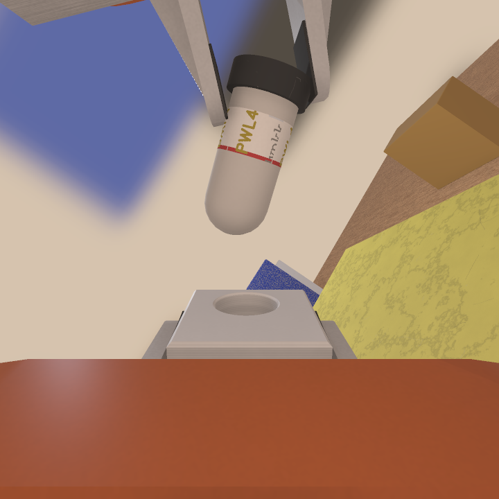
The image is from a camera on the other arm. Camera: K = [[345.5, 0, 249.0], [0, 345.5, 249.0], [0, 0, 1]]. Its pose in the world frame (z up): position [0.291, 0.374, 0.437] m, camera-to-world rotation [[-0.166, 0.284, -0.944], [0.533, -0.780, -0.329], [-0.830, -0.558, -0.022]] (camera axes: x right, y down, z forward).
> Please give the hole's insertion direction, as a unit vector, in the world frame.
[0.09, -0.83, -0.55]

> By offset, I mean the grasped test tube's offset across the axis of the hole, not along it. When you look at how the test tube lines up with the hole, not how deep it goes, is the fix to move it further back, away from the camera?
Yes

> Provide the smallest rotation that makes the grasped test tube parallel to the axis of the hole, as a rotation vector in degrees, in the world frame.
[16, 3, -1]

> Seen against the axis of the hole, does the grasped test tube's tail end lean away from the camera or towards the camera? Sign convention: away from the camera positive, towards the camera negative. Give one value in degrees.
-1

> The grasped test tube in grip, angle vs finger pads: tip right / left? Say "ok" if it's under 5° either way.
Left
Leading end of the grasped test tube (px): (228, 232)
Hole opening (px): (246, 302)
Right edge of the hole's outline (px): (277, 302)
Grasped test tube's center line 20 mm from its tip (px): (245, 170)
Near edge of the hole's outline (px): (247, 314)
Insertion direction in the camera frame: [0.00, 0.98, 0.20]
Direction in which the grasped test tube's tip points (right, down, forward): [-0.28, 0.94, 0.19]
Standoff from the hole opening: 24.1 mm
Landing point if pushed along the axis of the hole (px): (229, 305)
